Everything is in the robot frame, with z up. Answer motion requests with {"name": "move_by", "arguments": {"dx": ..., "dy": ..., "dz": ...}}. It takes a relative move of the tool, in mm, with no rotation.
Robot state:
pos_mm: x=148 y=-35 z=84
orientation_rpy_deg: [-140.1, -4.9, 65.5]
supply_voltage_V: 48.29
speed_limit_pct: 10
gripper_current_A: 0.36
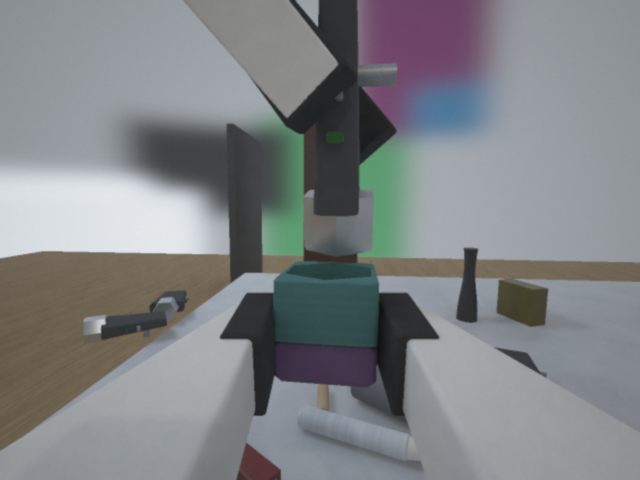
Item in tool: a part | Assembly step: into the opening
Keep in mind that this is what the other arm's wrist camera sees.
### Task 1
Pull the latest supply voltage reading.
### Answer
48.29 V

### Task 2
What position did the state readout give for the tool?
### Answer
x=148 y=-35 z=84
